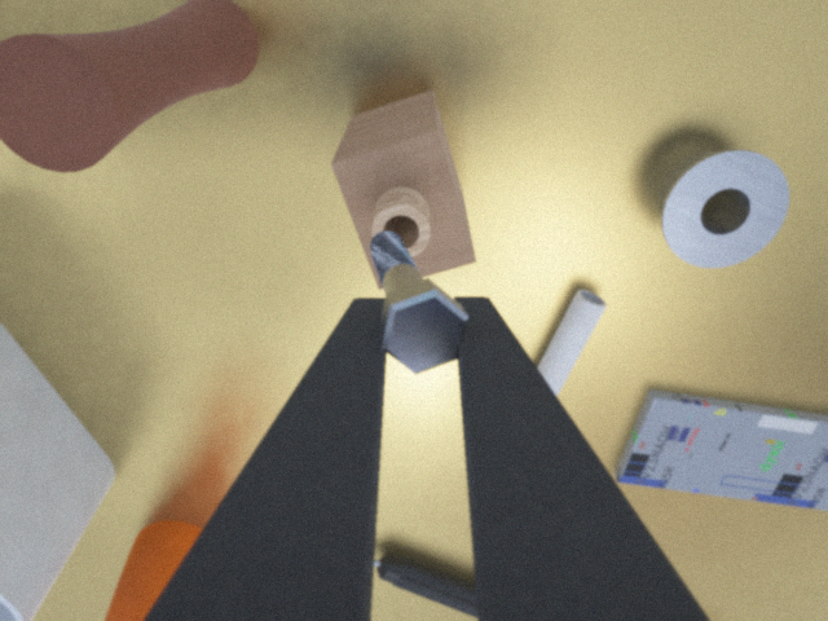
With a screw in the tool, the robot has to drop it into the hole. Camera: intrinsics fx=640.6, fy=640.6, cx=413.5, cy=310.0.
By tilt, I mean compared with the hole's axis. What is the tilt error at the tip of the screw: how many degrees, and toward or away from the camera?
9.3° away from the camera
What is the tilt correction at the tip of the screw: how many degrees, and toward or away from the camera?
9.3° toward the camera
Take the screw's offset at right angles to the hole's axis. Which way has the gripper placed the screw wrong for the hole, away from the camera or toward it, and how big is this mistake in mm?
Toward the camera, 0.8 mm.
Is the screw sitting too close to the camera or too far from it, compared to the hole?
Too close
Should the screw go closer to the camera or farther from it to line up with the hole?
Farther
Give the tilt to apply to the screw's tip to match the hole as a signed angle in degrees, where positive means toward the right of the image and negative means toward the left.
+8.2°
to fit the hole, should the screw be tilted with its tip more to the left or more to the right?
right
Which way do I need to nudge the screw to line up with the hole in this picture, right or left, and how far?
Right, 3.4 mm
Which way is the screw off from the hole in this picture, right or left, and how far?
Left, 3.4 mm
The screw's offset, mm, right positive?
-3.4 mm
